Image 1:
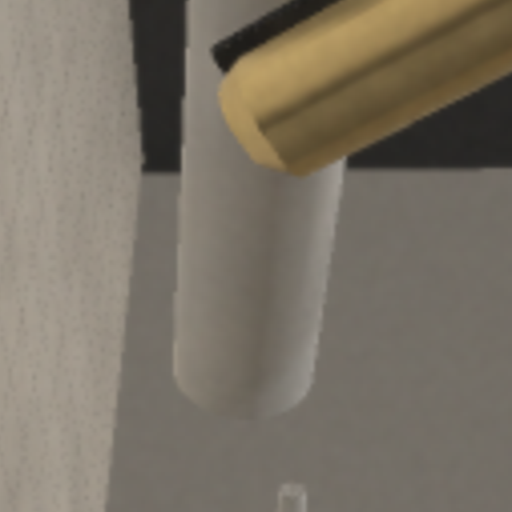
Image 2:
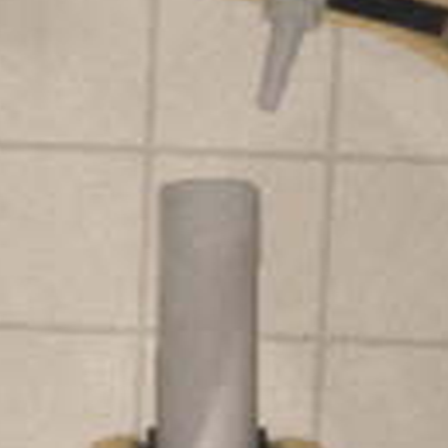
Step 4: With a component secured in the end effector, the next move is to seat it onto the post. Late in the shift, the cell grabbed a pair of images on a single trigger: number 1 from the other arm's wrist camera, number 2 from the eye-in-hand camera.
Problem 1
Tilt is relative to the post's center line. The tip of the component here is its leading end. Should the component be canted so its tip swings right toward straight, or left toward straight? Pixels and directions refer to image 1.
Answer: Right
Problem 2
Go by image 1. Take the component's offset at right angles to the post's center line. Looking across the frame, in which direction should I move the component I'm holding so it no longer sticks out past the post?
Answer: To the right.
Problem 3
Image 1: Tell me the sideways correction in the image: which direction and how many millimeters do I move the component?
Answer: Right, 4 mm
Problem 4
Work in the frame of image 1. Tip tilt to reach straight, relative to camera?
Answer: 15° toward the camera.
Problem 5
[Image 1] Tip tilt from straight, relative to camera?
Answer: 15° away from the camera.
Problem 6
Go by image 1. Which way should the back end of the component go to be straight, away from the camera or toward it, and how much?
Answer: Away from the camera, 15 degrees.
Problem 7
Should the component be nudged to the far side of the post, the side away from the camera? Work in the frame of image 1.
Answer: No
